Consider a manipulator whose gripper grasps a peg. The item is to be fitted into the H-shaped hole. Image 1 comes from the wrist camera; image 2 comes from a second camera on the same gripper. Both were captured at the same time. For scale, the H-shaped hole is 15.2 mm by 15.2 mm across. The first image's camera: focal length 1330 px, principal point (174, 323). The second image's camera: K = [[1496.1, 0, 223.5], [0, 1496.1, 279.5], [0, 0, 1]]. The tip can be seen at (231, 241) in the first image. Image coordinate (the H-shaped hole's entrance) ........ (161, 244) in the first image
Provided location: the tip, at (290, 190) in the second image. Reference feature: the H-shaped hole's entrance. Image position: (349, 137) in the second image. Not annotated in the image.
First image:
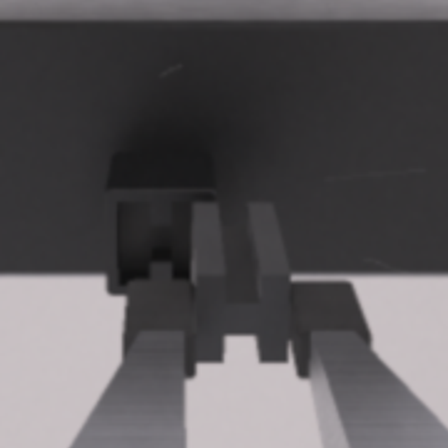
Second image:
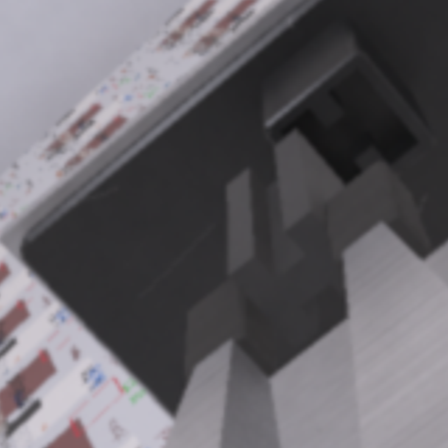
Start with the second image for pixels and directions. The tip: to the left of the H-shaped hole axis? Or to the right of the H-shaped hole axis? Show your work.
Tip at (290, 190), H-shaped hole at (349, 137)
Gap along the axis ≈ 0.2 mm
Pushed straight in, it lands at (290, 189)
Its miss has a component of 69.4 px to the left
Scale that way ≈ 6.59 px/mm
Offset = 69.4 / 6.59 = 10.5 mm
Answer: left
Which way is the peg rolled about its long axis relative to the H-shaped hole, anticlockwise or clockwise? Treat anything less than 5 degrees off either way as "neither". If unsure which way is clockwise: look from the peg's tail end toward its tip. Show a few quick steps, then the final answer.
Across its tip, its midline runs from (255, 217) to (324, 162)
Matched to the H-shaped hole, that would run from (255, 217) to (324, 162)
So it's rolled about 0°
Answer: neither
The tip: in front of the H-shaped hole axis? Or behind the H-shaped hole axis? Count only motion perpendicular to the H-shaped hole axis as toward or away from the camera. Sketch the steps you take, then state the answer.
The second image: tip at (290, 190), H-shaped hole at (349, 137)
The first image: tip at (231, 241), H-shaped hole at (161, 244)
Let g be the gap along the axis, d the offset away from the second image's camera, and s the offset to the right in the second image
s ≈ -10.5 mm
In the second image it looks 5.1 mm out along the axis: 0.29 g + 0.95 d + 0.08 s = 5.1
In the first image it looks -0.9 mm out along the axis: 0.3 g - 0.86 d - 0.41 s = -0.9
Solving: g = 0.3 mm, d = 6.2 mm
Answer: behind
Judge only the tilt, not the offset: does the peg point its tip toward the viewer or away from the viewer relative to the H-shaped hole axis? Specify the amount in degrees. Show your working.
If it were straight, the peg would be seen about 18° from end-on
It's seen about 18° from end-on
Its tail end leans 18 - 18 = 0°
Answer: 0 degrees
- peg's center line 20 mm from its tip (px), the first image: (237, 279)
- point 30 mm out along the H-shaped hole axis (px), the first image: (159, 304)
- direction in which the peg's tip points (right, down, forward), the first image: [0.00, -0.36, 0.93]
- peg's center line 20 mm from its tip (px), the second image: (296, 234)
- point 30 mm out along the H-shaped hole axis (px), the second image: (368, 199)
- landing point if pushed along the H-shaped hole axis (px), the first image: (231, 240)
